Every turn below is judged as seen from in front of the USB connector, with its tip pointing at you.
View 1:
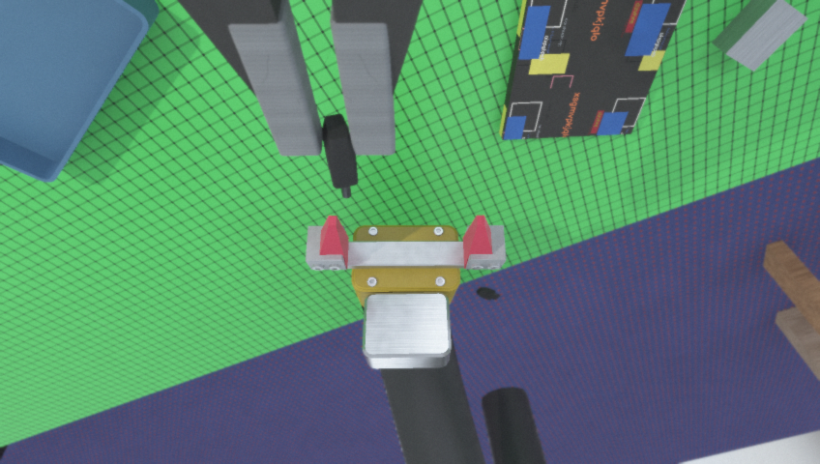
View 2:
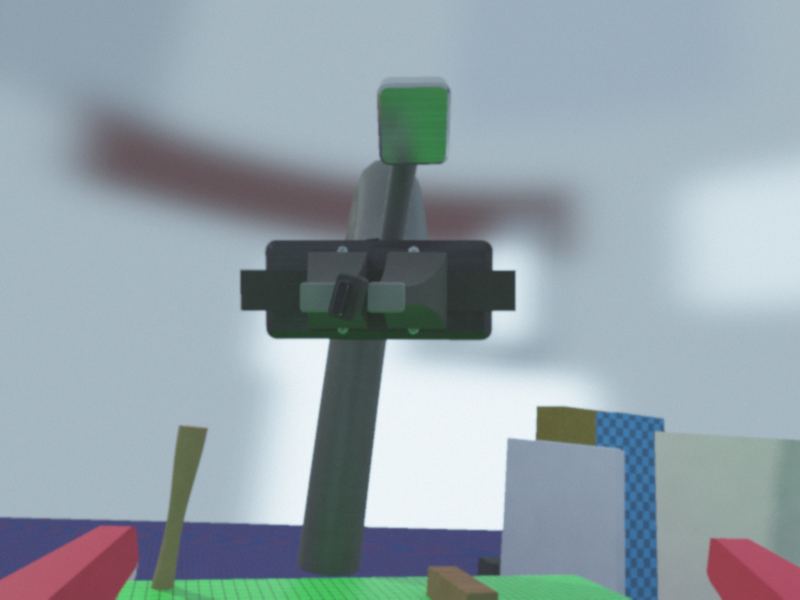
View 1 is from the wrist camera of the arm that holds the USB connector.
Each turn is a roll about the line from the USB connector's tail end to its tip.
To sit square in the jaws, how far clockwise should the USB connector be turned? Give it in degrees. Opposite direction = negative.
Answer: -15.3
